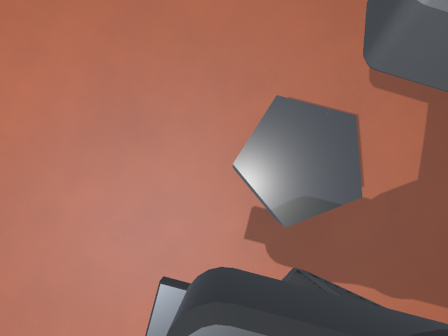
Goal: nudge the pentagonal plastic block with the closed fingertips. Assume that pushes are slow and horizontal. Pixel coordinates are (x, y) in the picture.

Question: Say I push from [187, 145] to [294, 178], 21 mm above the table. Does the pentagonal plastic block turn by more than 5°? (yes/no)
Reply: yes
